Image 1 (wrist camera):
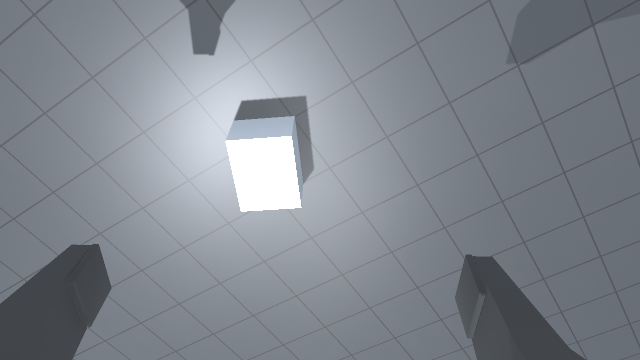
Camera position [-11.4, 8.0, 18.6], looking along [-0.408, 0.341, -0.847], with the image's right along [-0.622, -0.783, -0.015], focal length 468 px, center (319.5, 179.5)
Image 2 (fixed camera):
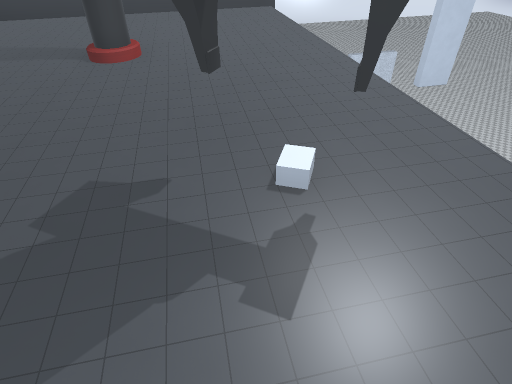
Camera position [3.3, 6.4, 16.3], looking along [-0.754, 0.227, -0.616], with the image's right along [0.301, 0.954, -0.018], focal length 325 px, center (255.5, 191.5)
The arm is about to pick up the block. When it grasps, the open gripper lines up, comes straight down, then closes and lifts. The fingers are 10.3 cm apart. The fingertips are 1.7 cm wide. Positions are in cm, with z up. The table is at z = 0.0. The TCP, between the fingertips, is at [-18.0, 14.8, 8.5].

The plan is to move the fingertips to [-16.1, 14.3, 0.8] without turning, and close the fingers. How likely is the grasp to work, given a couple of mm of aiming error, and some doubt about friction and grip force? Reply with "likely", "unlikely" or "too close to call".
unlikely
